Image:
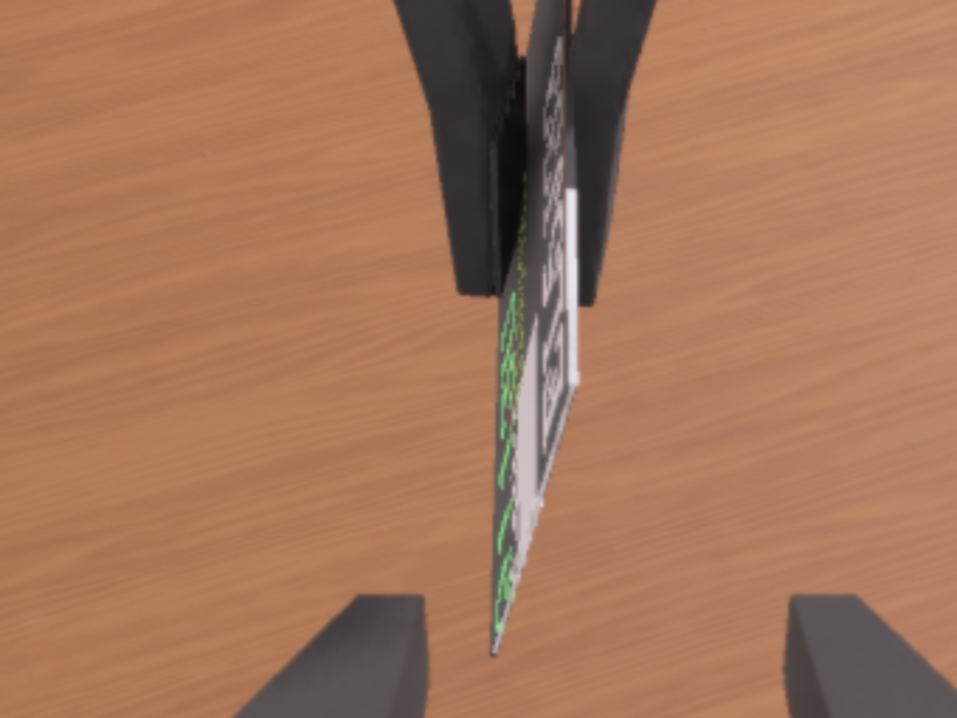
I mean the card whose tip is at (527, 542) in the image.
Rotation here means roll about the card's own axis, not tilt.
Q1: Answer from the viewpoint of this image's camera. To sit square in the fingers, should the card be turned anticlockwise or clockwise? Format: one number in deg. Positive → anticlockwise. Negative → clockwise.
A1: 11
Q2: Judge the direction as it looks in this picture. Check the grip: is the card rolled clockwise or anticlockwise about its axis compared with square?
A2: clockwise
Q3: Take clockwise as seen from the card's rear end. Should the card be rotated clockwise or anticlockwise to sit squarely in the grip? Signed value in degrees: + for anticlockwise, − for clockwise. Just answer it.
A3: -11
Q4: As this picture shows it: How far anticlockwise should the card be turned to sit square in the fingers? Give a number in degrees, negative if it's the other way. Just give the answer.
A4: 11
